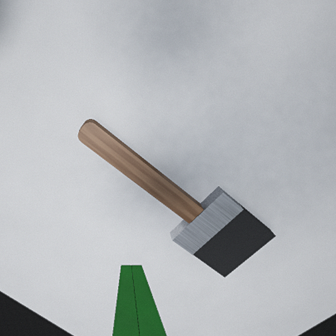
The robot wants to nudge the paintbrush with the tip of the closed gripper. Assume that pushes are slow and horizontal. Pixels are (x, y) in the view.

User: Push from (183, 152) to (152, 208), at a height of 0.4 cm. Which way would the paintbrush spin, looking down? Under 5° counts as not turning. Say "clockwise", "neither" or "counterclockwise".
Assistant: counterclockwise

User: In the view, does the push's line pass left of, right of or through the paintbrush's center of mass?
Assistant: Left of it

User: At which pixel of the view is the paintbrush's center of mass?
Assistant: (194, 213)
